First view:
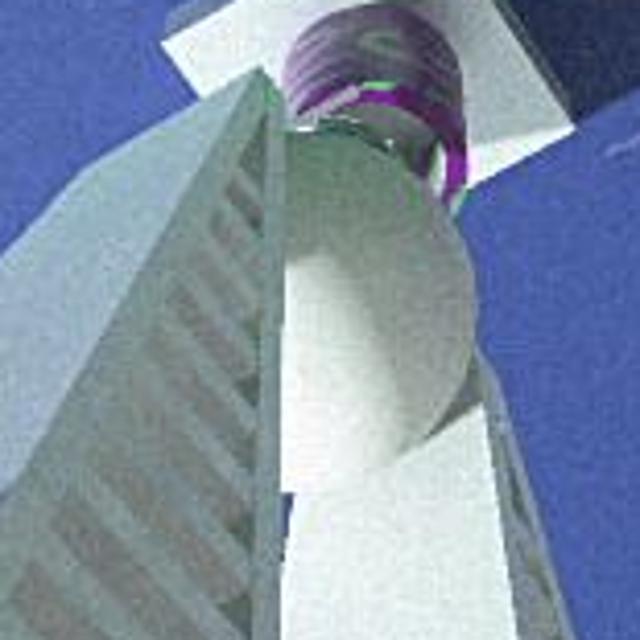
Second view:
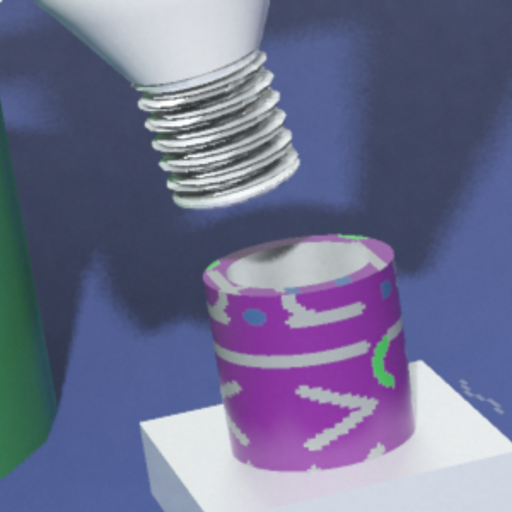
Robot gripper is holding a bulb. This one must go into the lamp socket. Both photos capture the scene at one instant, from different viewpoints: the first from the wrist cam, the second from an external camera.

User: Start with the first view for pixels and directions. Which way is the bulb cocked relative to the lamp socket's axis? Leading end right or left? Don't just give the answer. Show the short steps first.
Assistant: Leading end at [338, 180]
30 mm back along its center line: [292, 326]
If it were straight, that would be at [331, 382]
The difference has a component of 40.0 px left
At about 14.28 px/mm, that's 40.0 / 14.28 = 2.8 mm
Its rear end leans asin(2.8 / 30) = 5° that way, so its leading end points right
So: Right
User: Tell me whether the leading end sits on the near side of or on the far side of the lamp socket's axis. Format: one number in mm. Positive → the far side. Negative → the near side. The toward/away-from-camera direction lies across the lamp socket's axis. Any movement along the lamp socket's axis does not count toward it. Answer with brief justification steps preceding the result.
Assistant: The first view: leading end at [338, 180], lamp socket at [371, 170]
The second view: leading end at [238, 184], lamp socket at [298, 264]
Let g be the gap along the axis, d the offset away from the first view's camera, and s the offset to the right in the first view
s ≈ -2.8 mm
In the first view it looks 0.9 mm out along the axis: 0.47 g + 0.88 d + 0.01 s = 0.9
In the second view it looks 7.7 mm out along the axis: 0.96 g - 0.1 d + 0.28 s = 7.7
Solving: g = 8.5 mm, d = -3.5 mm
So: -3.5
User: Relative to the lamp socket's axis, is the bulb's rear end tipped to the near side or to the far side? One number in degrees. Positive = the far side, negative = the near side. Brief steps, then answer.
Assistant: Leading end at [338, 180]
30 mm back along its center line: [292, 326]
If it were straight, that would be at [331, 382]
The difference has a component of 52.0 px to the near side
At about 11.97 px/mm, that's 52.0 / 11.97 = 4.3 mm
Its rear end leans asin(4.3 / 30) = 8° that way, so its leading end points to the far side
So: -8
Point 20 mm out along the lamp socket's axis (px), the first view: [370, 288]
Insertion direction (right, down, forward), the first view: [-0.04, -0.43, 0.90]
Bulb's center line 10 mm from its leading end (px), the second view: [202, 79]
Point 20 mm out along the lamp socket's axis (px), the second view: [267, 48]
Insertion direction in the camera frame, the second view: [0.08, 0.92, 0.38]
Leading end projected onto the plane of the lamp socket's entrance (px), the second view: [252, 275]
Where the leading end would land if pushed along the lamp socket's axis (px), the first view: [339, 134]
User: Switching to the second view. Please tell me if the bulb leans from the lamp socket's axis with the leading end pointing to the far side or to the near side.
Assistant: Far side
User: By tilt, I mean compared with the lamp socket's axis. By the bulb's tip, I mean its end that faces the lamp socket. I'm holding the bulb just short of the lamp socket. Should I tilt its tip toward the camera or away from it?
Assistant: Toward the camera.
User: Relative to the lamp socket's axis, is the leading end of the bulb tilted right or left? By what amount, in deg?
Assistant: 10° right
